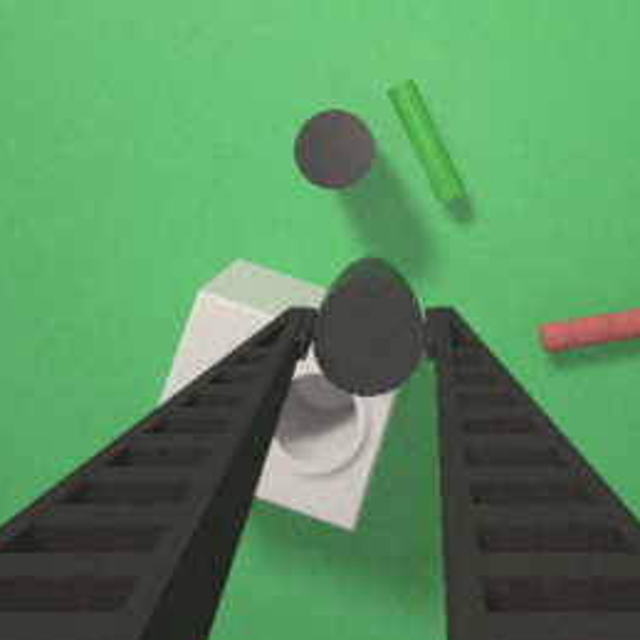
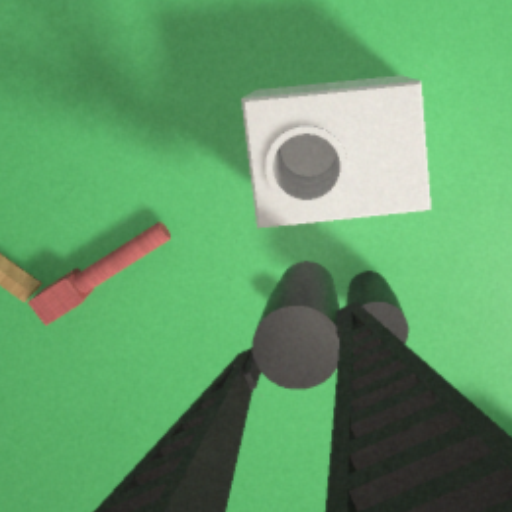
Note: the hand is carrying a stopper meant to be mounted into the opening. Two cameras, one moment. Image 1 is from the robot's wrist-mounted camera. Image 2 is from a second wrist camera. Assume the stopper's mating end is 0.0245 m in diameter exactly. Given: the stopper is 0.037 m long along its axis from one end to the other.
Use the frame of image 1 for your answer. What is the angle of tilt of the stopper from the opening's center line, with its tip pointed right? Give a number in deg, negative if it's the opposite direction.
-3
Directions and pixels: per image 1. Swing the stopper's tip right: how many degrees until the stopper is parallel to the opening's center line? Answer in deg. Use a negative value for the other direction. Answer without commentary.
+3
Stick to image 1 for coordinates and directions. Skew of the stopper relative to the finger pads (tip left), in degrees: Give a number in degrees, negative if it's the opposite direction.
+4
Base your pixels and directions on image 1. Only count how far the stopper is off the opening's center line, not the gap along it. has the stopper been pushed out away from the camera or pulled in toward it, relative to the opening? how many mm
pulled in toward the camera, 41.0 mm
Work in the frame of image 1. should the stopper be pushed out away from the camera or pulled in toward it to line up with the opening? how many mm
pushed out away from the camera, 41.0 mm
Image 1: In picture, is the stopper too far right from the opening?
Yes
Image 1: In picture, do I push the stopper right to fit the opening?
No
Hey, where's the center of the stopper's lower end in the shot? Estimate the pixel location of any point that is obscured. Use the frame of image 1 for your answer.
(369, 293)
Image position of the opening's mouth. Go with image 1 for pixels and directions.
(314, 418)
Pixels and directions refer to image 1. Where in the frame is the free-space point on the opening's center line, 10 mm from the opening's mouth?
(309, 434)
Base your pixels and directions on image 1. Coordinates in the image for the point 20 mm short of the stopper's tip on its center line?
(369, 314)
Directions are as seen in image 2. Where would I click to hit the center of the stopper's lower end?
(307, 287)
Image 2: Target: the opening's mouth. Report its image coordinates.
(306, 167)
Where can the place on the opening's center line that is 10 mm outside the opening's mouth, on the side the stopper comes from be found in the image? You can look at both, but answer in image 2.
(306, 173)
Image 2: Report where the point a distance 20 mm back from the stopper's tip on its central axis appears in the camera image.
(302, 316)
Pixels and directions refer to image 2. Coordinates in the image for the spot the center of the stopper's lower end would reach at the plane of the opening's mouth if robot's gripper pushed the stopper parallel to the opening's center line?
(307, 274)
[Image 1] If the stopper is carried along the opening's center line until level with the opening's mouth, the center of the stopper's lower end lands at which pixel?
(372, 283)
